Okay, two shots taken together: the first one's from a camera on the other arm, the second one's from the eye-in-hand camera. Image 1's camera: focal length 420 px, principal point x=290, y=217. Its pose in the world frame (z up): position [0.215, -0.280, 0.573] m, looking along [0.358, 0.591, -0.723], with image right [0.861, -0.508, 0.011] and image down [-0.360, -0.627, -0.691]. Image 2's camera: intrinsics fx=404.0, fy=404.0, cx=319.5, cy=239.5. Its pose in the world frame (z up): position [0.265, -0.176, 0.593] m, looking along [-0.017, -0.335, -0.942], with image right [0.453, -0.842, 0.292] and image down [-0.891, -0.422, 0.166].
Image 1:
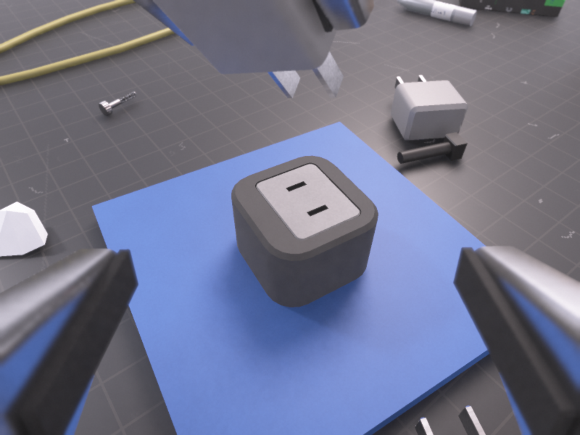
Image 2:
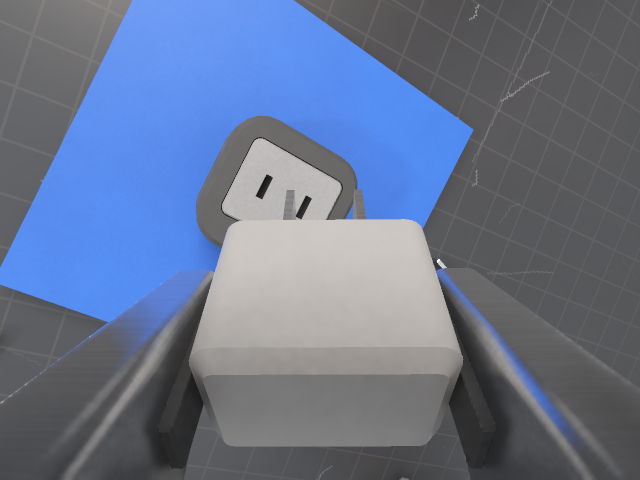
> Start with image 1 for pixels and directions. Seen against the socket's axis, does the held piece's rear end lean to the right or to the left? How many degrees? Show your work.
Tip at x=315, y=88
20 mm back along its center line: x=276, y=31
If it were straight, that would be at x=320, y=5
The difference has a component of 41.6 px to the left
At about 4.58 px/mm, that's 41.6 / 4.58 = 9.1 mm
Its rear end leans asin(9.1 / 20) = 27° that way, so its tip points to the right
Answer: left, 27 deg
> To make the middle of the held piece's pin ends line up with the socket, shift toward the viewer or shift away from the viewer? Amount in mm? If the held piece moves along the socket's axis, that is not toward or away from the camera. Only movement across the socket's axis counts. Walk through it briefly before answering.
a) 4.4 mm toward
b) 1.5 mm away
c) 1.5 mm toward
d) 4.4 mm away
Image 1: tip at x=315, y=88, socket at x=306, y=198
Image 2: tip at x=324, y=202, socket at x=284, y=197
Let g be the gap along the axis, d the offset away from image 1's camera, and s the offset to the right in image 1
s ≈ 0.7 mm
In image 1 it looks 27.9 mm out along the axis: 0.72 g + 0.69 d = 27.9
In image 2 it looks 7.6 mm out along the axis: 0.22 g - 0.7 d + 0.68 s = 7.6
Solving: g = 37.3 mm, d = 1.5 mm
Answer: c
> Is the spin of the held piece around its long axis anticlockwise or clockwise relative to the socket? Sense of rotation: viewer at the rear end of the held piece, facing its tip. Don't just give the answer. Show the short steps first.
Across its tip, its midline runs from x=311, y=99 to x=319, y=78
Matched to the socket, that would run from x=306, y=97 to x=324, y=79
So it's rolled about 33° anticlockwise
Answer: anticlockwise
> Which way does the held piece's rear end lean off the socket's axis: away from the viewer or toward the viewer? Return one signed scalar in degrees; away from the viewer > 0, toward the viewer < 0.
-21
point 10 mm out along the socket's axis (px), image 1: x=308, y=173
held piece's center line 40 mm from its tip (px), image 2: x=325, y=393
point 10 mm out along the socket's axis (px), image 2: x=292, y=199
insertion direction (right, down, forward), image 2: [-0.29, -0.17, 0.94]
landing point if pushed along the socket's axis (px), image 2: x=284, y=192
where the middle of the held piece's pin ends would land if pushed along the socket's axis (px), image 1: x=309, y=195
